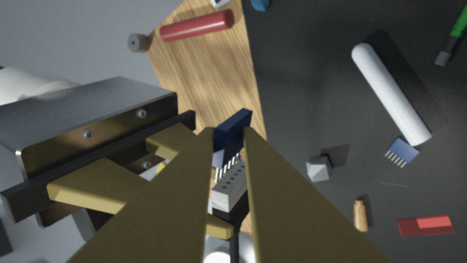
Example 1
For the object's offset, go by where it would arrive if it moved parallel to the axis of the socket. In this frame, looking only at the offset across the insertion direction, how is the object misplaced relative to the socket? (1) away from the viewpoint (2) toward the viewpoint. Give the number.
2

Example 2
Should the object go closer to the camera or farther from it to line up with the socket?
Farther

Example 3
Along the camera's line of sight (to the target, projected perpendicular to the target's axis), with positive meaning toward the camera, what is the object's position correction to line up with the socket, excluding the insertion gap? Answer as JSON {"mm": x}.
{"mm": -6.0}

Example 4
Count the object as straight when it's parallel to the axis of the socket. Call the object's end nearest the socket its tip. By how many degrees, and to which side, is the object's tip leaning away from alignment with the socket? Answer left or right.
7 degrees, left

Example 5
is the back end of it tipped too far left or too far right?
right

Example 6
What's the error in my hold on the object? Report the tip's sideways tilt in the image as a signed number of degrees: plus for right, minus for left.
-7°

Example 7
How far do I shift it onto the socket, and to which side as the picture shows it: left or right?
2.7 mm to the right

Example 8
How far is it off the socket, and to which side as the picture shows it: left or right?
2.7 mm to the left

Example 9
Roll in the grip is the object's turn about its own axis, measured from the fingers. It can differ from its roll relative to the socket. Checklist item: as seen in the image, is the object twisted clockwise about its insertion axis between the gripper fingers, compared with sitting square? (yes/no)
Yes

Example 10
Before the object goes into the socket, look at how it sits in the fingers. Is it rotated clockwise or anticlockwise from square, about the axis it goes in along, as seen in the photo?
It's rotated clockwise from square.

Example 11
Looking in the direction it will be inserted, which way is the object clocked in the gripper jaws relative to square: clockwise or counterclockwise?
Clockwise

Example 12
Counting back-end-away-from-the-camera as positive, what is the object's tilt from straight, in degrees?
-3 degrees

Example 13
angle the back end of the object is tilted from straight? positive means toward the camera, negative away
+3°
